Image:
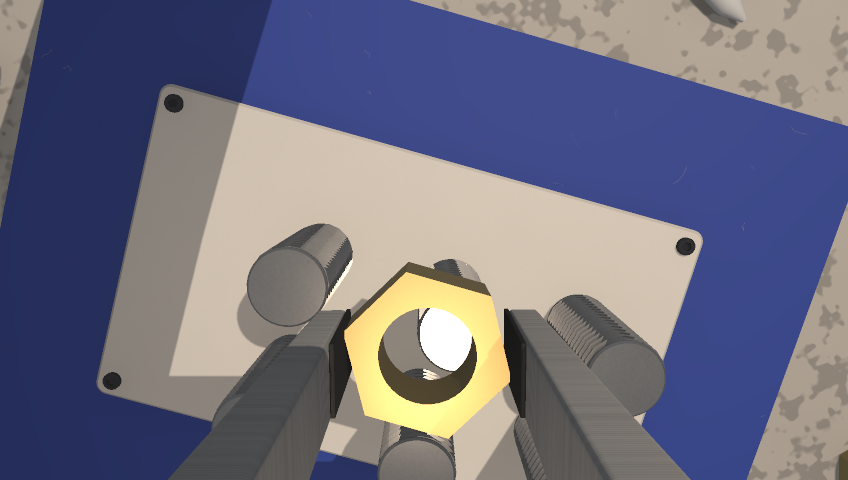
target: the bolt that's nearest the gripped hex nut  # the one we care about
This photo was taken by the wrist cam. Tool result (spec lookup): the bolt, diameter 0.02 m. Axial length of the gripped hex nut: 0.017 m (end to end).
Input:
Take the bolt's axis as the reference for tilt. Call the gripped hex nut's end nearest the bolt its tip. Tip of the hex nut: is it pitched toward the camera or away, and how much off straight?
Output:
Away, 2°
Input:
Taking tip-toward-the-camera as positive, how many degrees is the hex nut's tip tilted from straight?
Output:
-2 degrees
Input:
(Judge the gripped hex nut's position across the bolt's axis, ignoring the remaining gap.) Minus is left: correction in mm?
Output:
7 mm
